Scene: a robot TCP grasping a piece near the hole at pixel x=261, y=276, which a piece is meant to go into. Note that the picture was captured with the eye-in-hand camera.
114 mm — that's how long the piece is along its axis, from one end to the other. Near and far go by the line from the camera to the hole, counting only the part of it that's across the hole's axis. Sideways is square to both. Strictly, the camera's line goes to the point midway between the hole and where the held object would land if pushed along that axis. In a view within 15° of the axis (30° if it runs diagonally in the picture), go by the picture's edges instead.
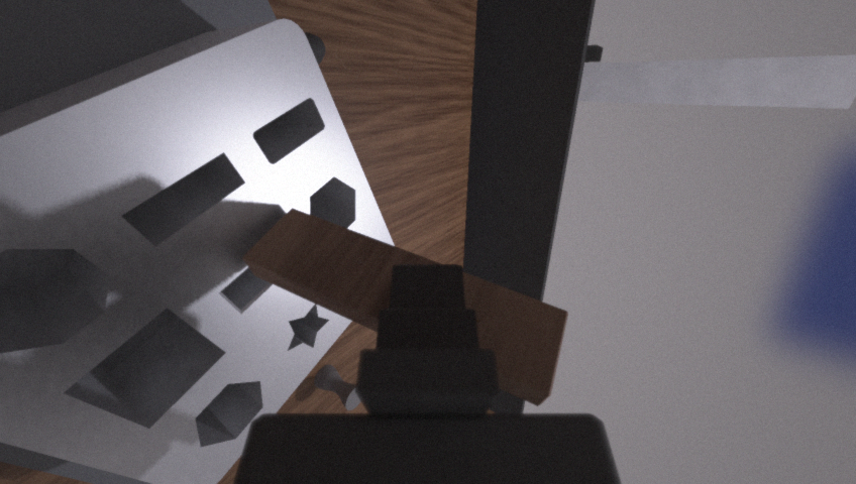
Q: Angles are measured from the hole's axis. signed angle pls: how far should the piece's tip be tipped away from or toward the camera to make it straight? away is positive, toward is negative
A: +16.7°
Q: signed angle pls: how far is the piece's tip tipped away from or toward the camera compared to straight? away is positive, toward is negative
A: -16.7°
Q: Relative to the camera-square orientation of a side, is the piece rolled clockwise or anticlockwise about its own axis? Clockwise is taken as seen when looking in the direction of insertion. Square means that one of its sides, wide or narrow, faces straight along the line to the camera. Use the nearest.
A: Clockwise
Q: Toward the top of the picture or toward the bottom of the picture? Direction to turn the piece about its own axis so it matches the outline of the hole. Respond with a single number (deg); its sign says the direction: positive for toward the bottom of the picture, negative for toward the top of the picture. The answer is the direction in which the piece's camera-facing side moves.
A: 0.0
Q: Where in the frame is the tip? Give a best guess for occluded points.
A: (273, 240)
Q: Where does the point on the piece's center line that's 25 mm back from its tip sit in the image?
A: (323, 261)
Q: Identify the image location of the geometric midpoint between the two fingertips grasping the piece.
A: (427, 288)
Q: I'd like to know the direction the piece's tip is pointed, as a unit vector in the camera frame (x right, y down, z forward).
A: [-0.91, -0.33, 0.26]
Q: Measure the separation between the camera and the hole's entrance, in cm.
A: 15.9 cm
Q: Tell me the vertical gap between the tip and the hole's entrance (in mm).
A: 4.3
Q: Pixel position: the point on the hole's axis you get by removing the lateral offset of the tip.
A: (266, 279)
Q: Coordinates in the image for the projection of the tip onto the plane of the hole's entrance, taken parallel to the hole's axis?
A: (267, 237)
